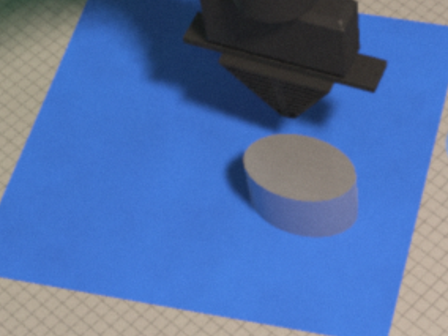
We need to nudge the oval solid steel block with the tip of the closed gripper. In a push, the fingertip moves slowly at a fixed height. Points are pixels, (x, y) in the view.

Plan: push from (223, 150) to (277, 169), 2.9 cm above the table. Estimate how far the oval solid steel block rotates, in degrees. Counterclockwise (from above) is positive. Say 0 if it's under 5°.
0
